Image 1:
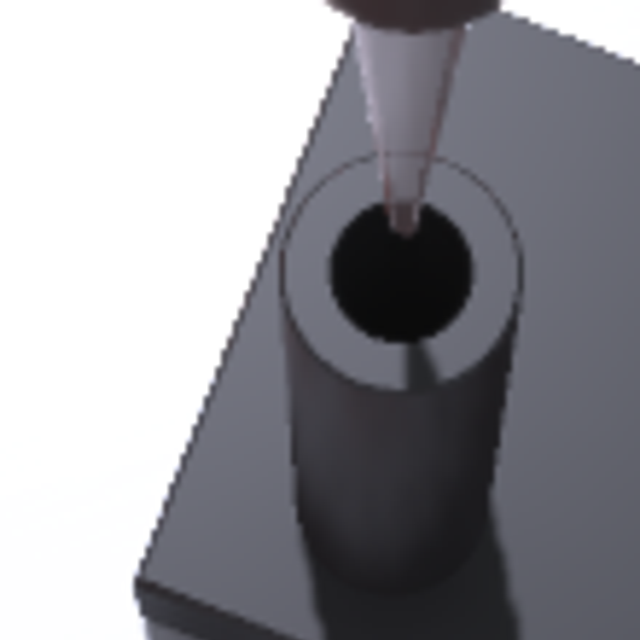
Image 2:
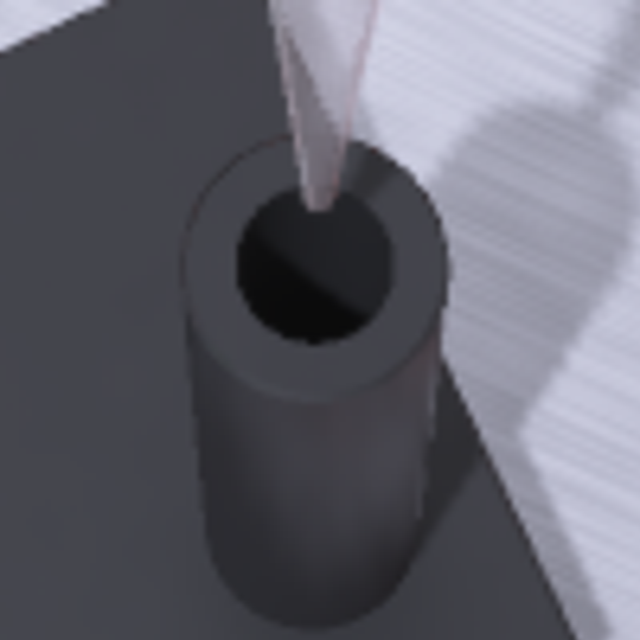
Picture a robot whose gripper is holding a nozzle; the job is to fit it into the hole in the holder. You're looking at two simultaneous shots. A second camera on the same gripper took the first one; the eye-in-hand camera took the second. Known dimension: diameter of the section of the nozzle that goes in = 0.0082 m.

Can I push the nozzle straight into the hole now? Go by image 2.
Yes. It's lined up and straight, so slide it straight in.
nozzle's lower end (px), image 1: (403, 222)
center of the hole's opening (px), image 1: (401, 271)
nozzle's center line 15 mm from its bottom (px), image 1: (407, 108)
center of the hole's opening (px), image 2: (315, 264)
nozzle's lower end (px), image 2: (319, 197)
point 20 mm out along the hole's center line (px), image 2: (316, 101)
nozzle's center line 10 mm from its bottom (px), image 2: (321, 112)
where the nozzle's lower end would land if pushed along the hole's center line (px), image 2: (318, 260)
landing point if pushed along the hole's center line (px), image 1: (401, 276)
